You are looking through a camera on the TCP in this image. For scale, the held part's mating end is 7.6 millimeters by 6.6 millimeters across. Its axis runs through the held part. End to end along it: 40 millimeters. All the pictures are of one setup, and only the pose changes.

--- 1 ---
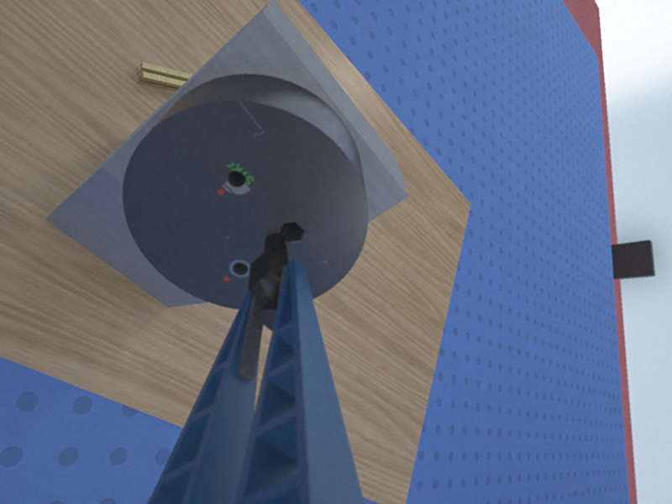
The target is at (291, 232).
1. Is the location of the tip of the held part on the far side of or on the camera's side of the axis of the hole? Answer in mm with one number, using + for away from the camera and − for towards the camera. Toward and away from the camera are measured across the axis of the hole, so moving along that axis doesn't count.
4
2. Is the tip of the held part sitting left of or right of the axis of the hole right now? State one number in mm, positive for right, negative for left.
-5
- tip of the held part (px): (274, 241)
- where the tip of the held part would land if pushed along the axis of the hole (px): (274, 239)

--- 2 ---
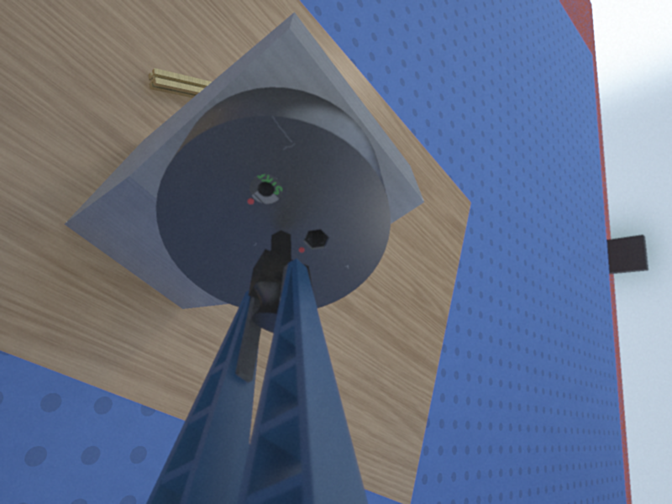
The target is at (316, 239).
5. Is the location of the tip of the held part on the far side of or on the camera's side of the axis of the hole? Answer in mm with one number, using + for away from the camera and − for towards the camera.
-2
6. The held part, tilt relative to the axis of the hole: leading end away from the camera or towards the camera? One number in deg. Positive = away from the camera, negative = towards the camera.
-2
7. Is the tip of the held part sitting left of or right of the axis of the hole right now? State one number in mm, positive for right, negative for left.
-12
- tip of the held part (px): (281, 238)
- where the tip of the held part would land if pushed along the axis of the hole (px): (282, 231)

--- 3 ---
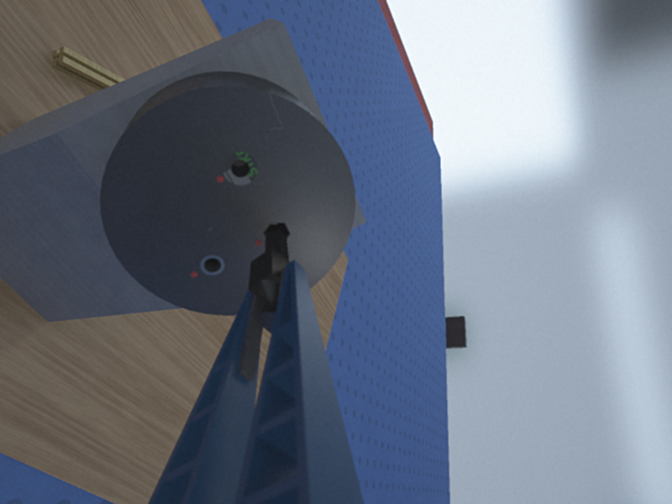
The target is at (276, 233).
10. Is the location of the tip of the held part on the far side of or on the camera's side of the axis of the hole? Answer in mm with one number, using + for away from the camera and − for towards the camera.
1
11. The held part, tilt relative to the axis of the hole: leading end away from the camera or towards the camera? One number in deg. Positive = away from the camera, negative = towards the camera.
-9
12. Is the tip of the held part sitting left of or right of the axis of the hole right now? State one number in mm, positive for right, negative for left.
-1
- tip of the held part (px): (275, 238)
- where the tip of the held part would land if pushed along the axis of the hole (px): (275, 236)

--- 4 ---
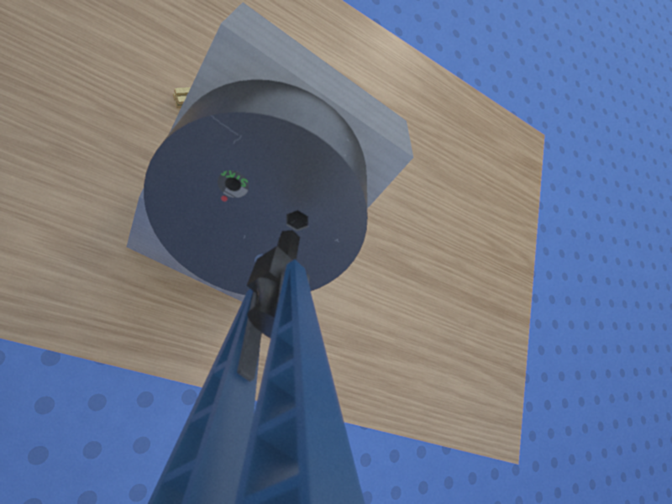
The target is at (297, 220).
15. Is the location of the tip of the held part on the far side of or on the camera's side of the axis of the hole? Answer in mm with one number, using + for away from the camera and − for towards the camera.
-1
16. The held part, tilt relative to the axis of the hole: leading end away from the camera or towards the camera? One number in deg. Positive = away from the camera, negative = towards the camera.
0
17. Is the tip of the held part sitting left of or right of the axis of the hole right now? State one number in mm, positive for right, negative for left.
-1
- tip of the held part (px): (289, 237)
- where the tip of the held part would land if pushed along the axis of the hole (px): (293, 218)

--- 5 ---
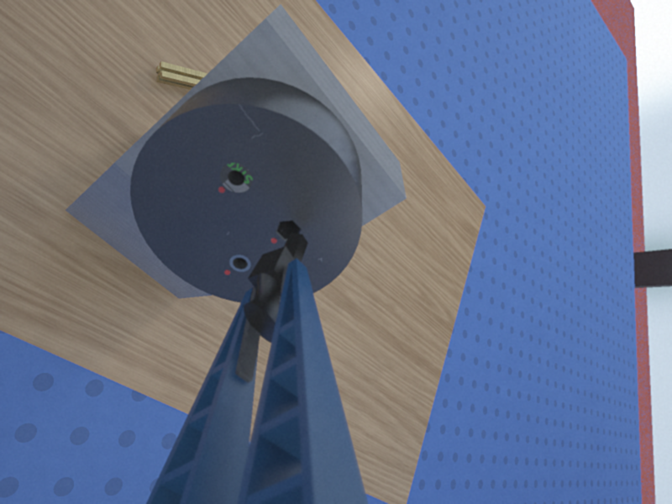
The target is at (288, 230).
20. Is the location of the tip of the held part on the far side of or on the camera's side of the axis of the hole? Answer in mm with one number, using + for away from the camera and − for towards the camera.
-1
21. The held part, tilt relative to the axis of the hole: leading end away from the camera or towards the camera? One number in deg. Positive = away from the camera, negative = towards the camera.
-2
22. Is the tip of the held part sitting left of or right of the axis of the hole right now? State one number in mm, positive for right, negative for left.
4
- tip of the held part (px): (297, 241)
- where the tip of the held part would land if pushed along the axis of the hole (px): (299, 230)

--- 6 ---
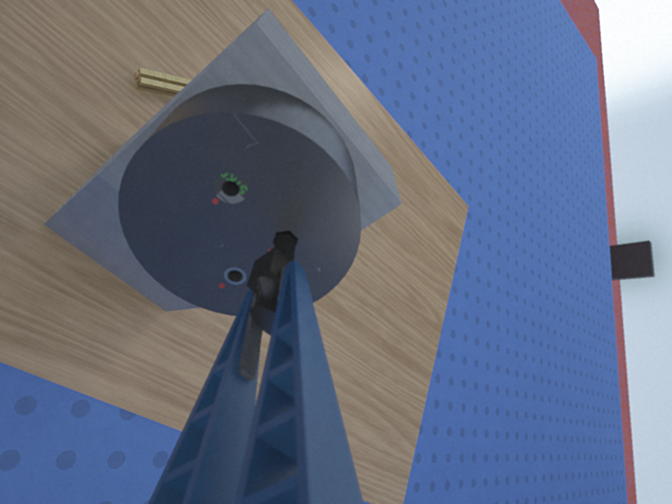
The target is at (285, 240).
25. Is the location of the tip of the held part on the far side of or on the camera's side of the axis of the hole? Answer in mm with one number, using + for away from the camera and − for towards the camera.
0
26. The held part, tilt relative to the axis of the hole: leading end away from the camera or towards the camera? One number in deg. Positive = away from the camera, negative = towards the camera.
0
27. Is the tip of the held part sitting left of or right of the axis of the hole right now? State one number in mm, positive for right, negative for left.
0
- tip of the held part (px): (285, 241)
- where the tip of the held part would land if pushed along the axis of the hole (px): (285, 240)

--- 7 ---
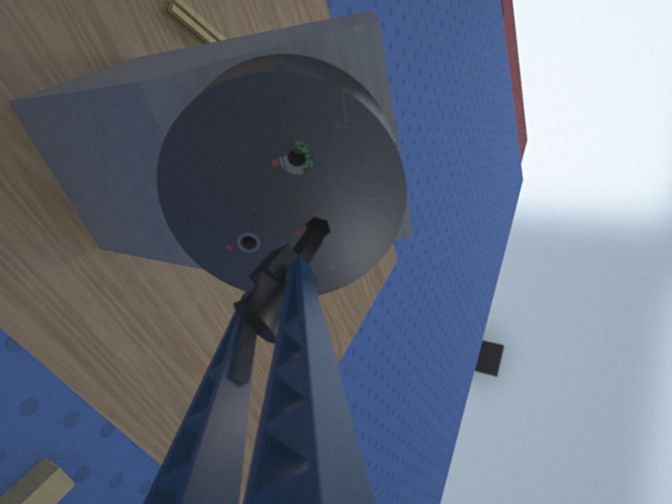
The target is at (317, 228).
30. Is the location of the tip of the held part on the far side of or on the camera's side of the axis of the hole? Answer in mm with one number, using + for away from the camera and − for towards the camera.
2
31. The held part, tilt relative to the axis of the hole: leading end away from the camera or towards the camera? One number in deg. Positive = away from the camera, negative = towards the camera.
-10
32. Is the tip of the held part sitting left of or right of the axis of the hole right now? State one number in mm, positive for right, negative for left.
-1
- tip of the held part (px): (314, 236)
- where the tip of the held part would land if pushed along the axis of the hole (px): (314, 232)

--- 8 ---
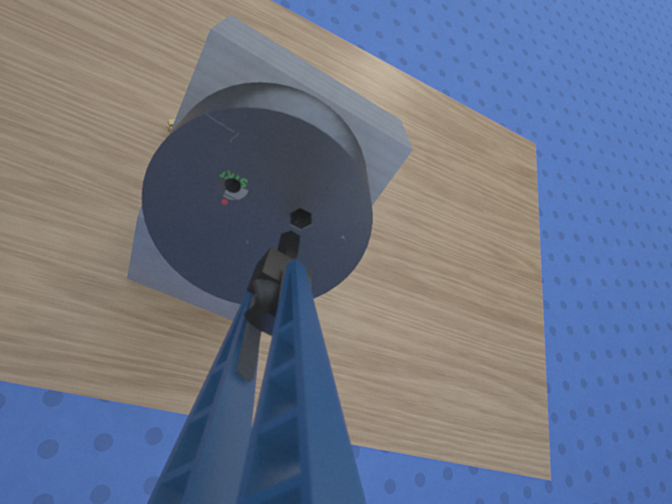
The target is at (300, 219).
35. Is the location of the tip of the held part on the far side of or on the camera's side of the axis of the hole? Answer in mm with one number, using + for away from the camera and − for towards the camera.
3
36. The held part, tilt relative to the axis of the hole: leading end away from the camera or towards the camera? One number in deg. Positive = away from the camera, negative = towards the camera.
-4
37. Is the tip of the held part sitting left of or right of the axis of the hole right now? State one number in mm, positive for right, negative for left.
-3
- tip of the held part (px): (290, 238)
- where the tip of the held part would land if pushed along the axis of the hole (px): (292, 226)
